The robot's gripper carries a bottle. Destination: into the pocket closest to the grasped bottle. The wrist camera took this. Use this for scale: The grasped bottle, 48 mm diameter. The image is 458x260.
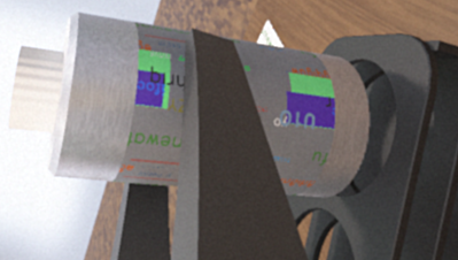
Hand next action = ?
Tilt the bottle's rear end 5° toward the top of the picture, pivoting on its leading end. Move the bottle 1 mm toward the top of the picture and 8 mm to the far side. Then push it straight in.
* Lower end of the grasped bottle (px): (328, 125)
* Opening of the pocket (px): (347, 126)
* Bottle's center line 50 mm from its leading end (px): (191, 108)
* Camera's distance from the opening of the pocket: 18.8 cm
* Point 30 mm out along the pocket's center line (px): (274, 109)
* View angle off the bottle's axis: 57°
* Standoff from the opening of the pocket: 13 mm
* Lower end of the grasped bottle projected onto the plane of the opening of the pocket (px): (359, 132)
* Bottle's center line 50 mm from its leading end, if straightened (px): (192, 94)
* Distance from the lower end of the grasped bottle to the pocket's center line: 8 mm
